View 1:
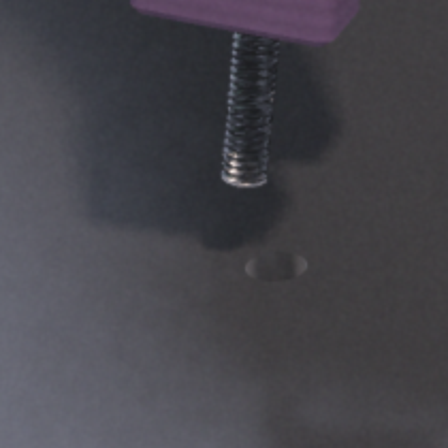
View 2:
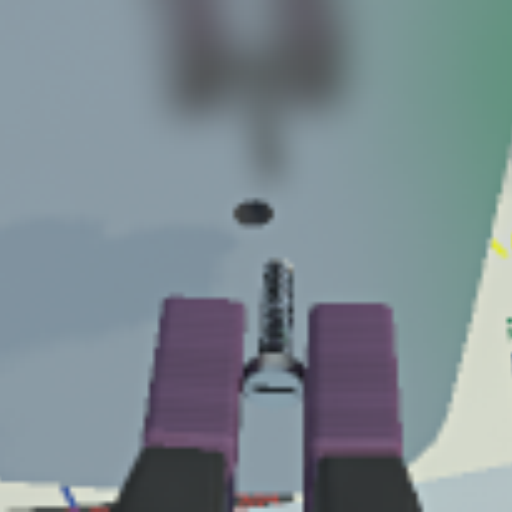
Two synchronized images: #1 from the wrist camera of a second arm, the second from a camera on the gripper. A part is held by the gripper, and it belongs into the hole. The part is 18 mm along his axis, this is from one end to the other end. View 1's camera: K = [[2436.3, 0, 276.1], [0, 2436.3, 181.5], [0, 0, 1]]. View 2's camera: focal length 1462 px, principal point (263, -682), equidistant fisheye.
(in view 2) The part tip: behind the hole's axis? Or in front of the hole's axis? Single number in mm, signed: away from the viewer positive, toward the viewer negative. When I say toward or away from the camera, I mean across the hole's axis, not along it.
+1.2
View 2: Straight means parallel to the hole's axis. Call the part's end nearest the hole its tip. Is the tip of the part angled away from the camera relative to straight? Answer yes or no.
yes
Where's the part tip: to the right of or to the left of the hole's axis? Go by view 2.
right
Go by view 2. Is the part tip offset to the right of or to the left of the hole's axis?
right
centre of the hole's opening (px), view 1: (276, 266)
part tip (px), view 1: (243, 178)
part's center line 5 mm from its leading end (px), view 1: (250, 104)
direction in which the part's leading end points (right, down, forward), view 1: [-0.09, 0.91, 0.40]
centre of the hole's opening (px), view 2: (253, 213)
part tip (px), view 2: (278, 269)
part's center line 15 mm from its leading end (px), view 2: (274, 366)
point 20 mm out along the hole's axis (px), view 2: (261, 355)
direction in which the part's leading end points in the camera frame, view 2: [0.03, -0.02, 1.00]
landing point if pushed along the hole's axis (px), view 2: (274, 220)
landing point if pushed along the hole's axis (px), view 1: (250, 280)
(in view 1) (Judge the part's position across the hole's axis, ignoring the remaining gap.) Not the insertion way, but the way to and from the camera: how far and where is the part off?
1.7 mm too close to the camera
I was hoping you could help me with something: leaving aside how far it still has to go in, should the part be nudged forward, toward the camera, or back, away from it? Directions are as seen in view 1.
back
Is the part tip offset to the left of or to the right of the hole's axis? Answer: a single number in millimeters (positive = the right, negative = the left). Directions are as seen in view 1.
-1.7
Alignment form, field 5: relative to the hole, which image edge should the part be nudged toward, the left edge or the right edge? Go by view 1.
Right edge
